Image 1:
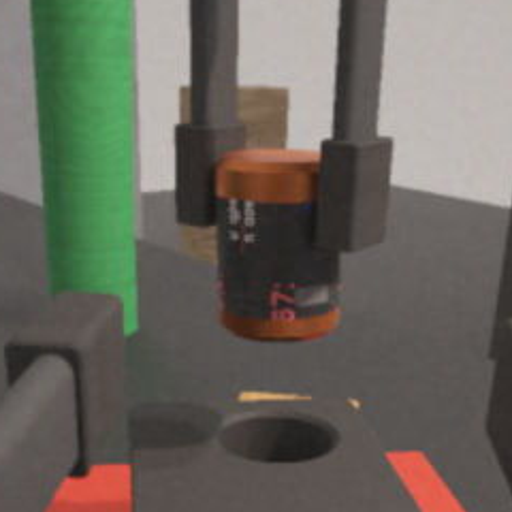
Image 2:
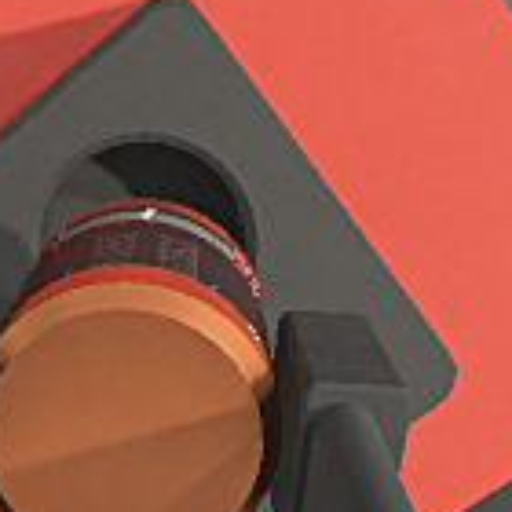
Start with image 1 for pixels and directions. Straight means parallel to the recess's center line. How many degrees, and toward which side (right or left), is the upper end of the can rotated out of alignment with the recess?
2.0° to the left

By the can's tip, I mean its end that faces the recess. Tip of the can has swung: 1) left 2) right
2

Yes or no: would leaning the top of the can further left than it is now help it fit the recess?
no

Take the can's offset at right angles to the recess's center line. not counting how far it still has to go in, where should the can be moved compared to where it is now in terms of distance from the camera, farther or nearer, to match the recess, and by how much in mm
farther, 1.1 mm
